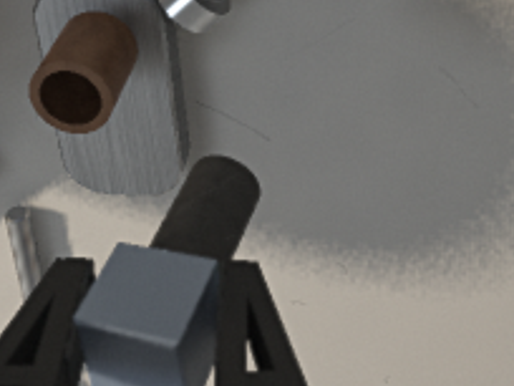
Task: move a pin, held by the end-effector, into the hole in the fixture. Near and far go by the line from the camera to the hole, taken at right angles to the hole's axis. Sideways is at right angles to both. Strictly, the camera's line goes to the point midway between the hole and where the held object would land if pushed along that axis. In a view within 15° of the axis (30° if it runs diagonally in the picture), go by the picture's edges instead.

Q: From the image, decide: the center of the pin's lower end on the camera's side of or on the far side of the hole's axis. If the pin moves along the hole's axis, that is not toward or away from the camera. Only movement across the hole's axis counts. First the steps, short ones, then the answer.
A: Tip at (228, 178), hole at (70, 98)
Gap along the axis ≈ 24.4 mm
Pushed straight in, it lands at (248, 101)
Its miss has a component of 64.9 px towards the camera
Scale that way ≈ 4.05 px/mm
Offset = 64.9 / 4.05 = 16.0 mm
=> Camera's side
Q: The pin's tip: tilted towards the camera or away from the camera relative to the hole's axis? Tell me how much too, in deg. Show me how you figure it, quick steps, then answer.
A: If it were straight, the pin would be seen about 39° from end-on
It's seen about 46° from end-on
Its back end leans 46 - 39 = 7° away from the camera, so its tip points towards the camera
=> 7° towards
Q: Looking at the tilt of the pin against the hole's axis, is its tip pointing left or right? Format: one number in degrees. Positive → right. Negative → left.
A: 7
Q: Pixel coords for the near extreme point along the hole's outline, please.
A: (79, 73)
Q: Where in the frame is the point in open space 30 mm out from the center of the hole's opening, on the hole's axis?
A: (18, 191)
